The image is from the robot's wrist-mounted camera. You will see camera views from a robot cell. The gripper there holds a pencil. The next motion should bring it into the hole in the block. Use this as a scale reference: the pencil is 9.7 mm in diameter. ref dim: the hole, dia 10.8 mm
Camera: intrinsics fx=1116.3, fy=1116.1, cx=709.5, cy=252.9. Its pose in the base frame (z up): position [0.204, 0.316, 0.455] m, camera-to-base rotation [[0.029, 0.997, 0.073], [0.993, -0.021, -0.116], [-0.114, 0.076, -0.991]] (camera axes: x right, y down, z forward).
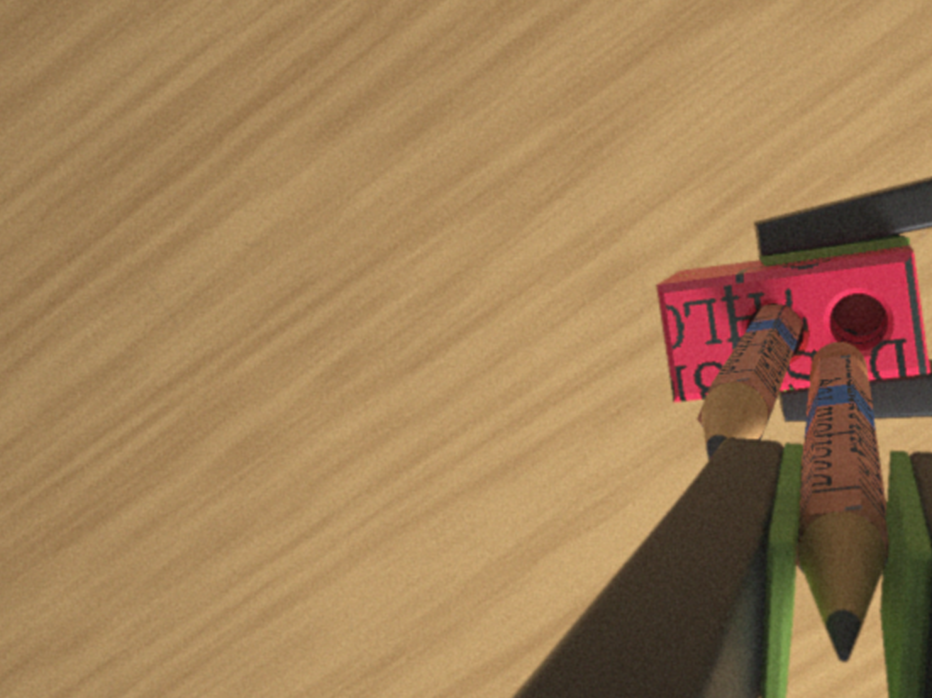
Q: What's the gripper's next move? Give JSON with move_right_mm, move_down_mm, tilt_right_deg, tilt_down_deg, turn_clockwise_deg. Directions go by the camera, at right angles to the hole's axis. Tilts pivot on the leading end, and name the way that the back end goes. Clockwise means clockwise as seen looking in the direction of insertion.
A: {"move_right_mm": 3.4, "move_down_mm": -6.4, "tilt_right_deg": -1, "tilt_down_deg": -1, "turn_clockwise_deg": 0}
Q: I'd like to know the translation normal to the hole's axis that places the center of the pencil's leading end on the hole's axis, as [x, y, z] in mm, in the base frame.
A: [-6.3, 3.5, 0.1]
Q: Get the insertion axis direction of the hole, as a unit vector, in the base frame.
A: [0.00, 0.02, -1.00]
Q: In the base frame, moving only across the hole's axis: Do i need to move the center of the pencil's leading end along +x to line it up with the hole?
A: No
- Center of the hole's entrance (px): (858, 322)
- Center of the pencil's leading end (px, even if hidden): (838, 368)
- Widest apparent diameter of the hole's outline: 60 px
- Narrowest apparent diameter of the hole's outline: 58 px
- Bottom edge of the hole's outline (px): (858, 352)
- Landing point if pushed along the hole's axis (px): (839, 356)
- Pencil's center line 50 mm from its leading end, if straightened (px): (832, 438)
